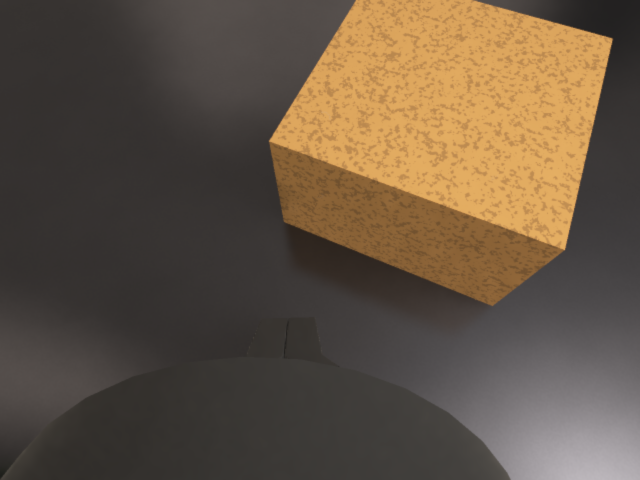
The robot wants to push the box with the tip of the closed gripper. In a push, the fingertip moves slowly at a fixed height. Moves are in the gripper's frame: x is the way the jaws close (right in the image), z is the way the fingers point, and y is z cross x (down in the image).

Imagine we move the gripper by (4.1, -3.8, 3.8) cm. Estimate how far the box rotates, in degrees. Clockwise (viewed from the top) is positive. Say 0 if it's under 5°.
0

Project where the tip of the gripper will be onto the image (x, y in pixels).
(400, 187)

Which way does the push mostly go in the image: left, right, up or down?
up

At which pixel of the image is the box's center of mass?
(432, 139)

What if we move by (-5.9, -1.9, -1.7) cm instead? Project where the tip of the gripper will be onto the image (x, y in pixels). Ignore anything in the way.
(58, 315)

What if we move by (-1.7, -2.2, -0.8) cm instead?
(221, 285)

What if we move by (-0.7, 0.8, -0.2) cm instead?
(266, 363)
